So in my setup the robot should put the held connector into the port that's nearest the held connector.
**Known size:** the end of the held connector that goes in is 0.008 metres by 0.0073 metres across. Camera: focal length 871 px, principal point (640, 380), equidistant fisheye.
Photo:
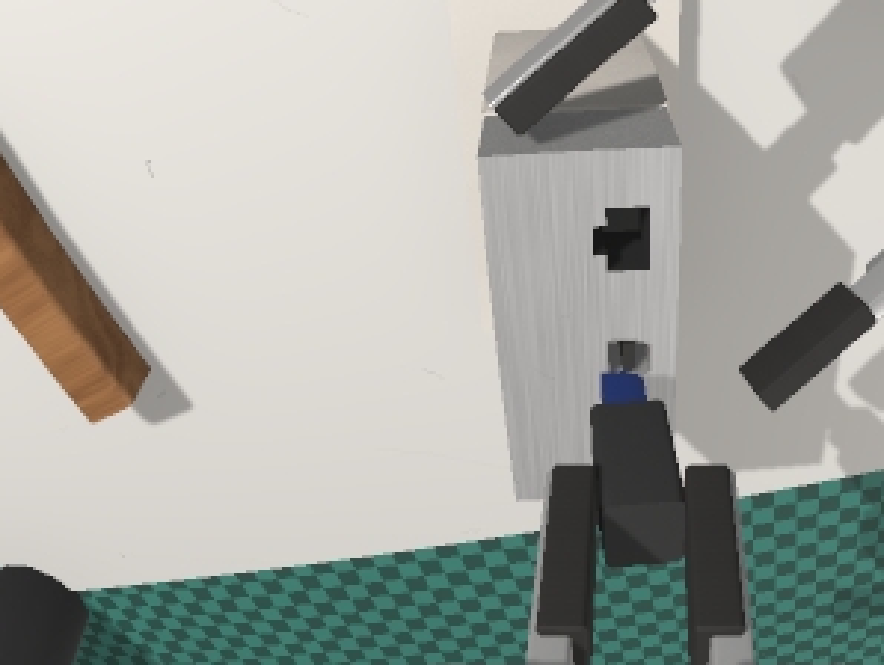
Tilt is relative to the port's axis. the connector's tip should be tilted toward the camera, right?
yes
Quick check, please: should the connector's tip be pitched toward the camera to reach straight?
Yes
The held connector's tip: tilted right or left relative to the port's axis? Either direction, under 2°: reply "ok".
ok
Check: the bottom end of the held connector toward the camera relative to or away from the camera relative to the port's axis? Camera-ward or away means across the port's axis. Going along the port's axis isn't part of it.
Toward
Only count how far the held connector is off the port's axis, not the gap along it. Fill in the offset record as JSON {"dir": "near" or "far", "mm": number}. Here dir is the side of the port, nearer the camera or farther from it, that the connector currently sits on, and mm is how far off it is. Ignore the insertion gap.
{"dir": "near", "mm": 1.6}
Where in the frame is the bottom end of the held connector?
(621, 389)
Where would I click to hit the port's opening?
(628, 359)
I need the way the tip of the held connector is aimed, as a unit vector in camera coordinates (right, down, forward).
[-0.11, -0.56, 0.82]
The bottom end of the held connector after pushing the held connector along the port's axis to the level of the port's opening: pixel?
(616, 354)
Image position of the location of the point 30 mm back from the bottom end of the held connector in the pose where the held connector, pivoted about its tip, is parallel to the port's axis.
(639, 512)
